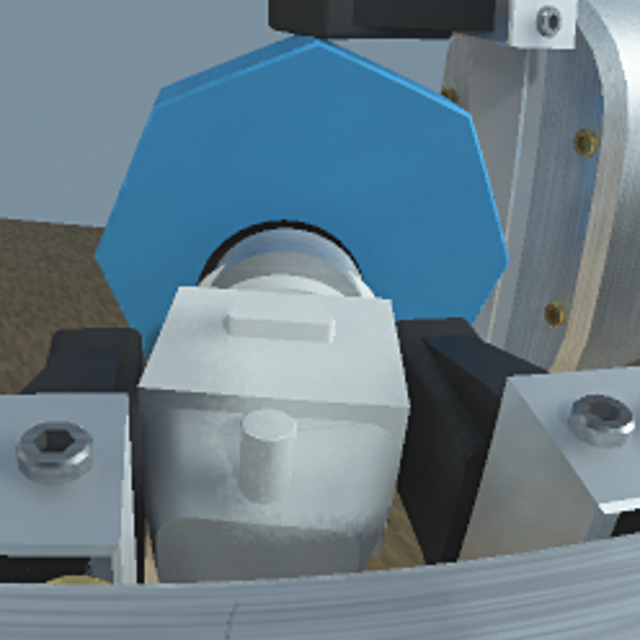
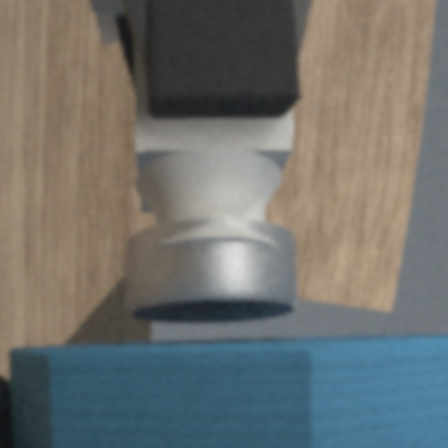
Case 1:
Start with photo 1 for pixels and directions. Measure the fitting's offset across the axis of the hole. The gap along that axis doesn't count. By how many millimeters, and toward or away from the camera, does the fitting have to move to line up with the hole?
1.7 mm away from the camera.
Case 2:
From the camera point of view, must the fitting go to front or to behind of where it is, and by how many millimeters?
To behind, 1.7 mm
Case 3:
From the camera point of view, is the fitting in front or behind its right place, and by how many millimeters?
In front, 1.7 mm
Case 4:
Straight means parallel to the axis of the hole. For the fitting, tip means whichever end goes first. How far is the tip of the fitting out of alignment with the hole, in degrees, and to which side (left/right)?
7 degrees, right
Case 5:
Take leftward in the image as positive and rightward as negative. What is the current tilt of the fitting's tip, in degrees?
-7°
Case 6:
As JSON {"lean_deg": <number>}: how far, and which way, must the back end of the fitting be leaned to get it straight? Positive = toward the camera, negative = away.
{"lean_deg": -2}
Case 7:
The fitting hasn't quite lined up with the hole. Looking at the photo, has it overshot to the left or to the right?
It has overshot to the right.
